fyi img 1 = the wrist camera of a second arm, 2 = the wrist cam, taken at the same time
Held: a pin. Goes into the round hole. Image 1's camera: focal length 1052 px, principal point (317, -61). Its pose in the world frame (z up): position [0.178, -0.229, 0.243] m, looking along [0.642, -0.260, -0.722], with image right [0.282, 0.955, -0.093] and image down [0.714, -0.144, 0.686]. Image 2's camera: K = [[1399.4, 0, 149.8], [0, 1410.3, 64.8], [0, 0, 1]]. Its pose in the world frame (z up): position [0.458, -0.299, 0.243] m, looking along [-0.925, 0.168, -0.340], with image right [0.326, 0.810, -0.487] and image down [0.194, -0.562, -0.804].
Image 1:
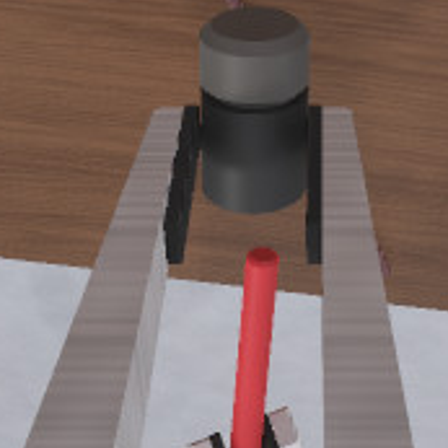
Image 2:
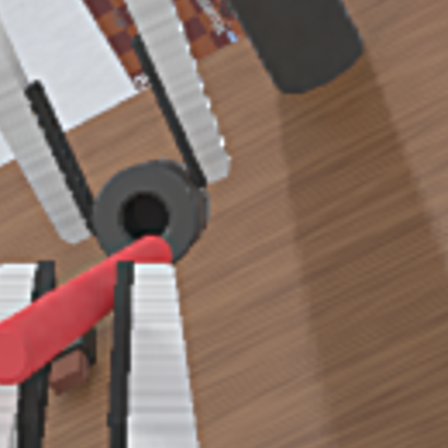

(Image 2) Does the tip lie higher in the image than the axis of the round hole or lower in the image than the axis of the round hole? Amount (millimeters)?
3.4 mm lower
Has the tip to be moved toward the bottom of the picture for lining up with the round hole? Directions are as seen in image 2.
no
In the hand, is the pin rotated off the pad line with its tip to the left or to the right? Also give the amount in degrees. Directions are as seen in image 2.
10 degrees right
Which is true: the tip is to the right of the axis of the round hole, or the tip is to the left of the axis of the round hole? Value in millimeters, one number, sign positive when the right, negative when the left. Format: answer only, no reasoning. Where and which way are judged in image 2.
2.7
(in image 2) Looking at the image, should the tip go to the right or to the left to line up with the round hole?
left
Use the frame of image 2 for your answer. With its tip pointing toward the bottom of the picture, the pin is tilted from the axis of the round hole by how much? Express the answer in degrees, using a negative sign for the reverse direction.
-1
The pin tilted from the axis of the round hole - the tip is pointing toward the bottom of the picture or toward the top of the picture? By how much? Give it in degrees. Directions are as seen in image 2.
1 degree up
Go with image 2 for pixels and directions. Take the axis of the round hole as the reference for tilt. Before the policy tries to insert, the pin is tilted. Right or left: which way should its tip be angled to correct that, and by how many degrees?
Left, 4 degrees
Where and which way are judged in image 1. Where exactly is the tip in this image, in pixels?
(263, 254)
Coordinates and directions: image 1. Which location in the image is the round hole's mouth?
(254, 186)
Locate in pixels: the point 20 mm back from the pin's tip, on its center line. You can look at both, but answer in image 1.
(252, 368)
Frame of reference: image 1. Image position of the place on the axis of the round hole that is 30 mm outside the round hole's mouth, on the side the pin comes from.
(253, 366)
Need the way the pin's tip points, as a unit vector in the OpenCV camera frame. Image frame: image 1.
[0.09, -0.95, -0.31]
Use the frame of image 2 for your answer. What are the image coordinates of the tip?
(153, 255)
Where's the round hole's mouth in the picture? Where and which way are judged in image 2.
(144, 218)
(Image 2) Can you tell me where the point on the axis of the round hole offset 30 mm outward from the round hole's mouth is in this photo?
(113, 239)
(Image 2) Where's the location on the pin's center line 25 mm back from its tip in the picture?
(110, 284)
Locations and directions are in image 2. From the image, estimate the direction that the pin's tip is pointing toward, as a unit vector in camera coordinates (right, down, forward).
[0.18, 0.01, 0.98]
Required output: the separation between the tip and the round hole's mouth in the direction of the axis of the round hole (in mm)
13.8
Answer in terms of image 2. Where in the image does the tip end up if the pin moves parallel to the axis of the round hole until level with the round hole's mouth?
(164, 244)
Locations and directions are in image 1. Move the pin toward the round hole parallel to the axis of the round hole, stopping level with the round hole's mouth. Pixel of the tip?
(263, 170)
